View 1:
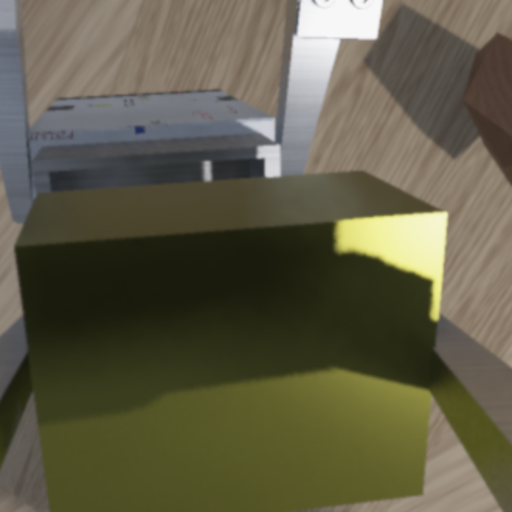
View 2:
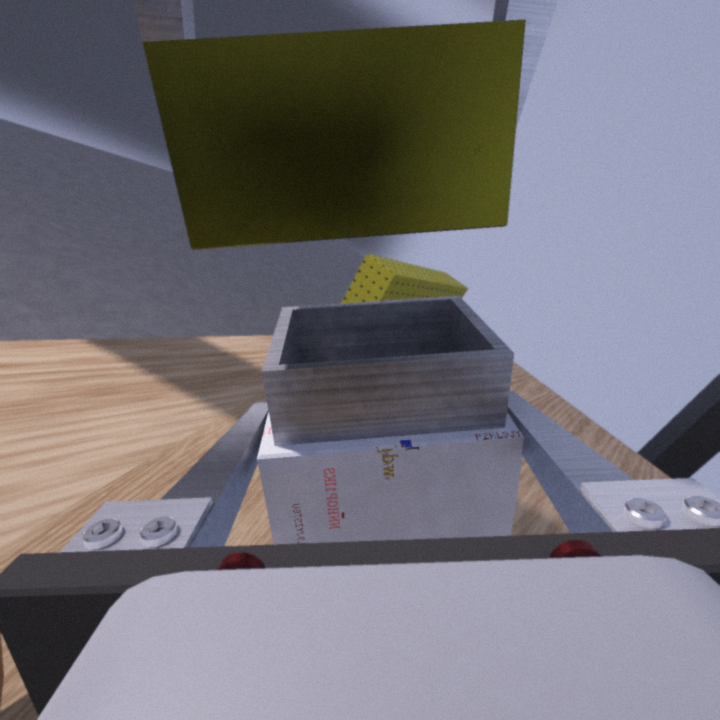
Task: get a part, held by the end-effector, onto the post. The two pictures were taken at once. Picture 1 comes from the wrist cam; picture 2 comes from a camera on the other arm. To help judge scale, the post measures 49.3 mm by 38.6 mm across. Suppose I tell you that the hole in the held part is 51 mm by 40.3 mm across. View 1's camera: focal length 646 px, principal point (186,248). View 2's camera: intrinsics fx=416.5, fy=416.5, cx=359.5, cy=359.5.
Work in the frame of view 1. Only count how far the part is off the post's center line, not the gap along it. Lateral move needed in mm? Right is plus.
-5.1 mm

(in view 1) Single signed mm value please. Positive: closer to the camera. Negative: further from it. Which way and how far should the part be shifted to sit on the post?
4.7

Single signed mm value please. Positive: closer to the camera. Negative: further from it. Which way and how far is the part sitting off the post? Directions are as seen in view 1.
-4.7

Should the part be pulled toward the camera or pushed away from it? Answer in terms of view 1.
pulled
